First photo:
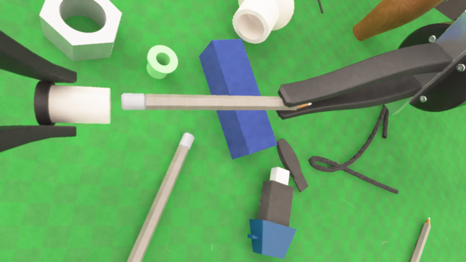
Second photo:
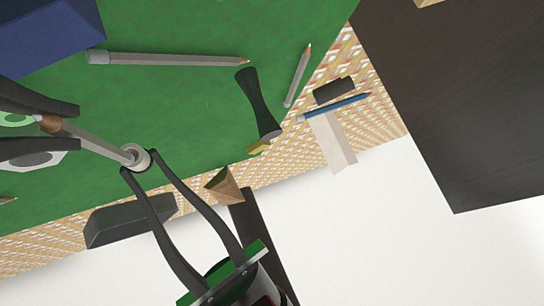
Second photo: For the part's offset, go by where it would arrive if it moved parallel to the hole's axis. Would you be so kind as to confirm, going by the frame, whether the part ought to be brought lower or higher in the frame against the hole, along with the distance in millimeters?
Higher, 4.0 mm

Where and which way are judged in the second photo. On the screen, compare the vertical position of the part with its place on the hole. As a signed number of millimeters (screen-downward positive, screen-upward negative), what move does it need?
-4.0 mm

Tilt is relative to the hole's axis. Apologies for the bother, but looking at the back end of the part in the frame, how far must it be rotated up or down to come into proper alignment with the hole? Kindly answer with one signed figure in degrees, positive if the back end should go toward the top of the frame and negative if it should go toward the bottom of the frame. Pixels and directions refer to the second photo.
+1.6°
